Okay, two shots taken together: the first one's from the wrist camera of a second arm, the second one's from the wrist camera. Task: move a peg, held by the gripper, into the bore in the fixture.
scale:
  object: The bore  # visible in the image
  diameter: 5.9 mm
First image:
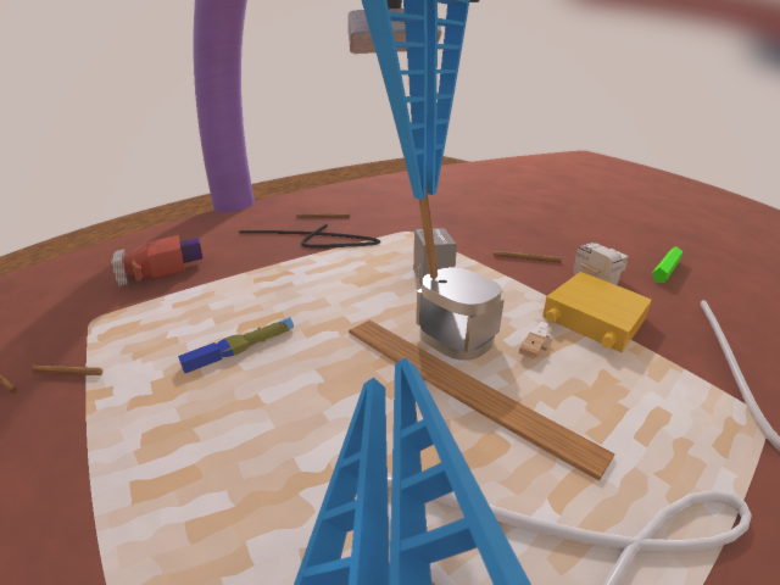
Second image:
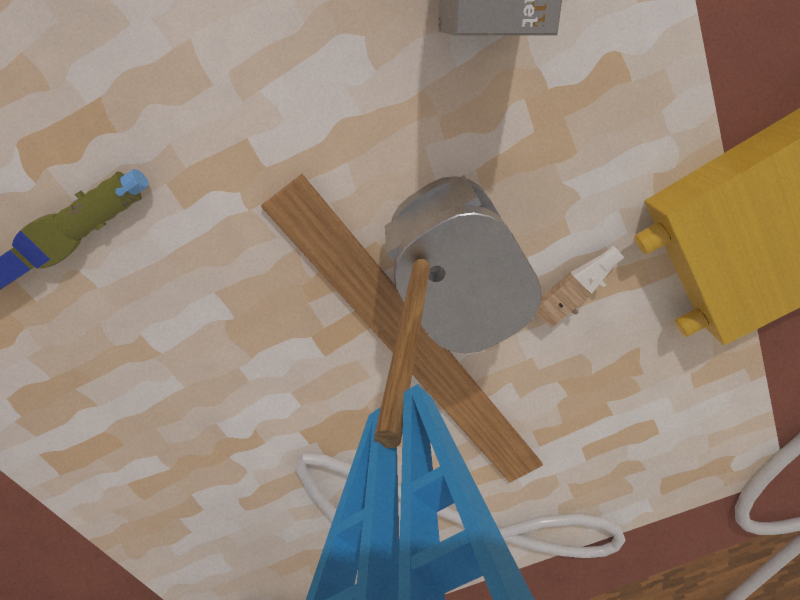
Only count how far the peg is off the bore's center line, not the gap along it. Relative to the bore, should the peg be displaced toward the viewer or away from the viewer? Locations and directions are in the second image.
Away from the viewer
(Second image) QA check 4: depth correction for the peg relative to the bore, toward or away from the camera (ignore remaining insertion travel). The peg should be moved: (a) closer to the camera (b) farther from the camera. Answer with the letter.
b
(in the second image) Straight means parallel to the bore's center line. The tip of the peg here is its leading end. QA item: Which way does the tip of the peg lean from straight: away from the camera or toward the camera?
The tip leans 4° toward the camera.
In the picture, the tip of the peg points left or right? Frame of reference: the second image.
right
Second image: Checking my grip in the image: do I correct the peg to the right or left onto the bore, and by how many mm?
Right, 3.7 mm
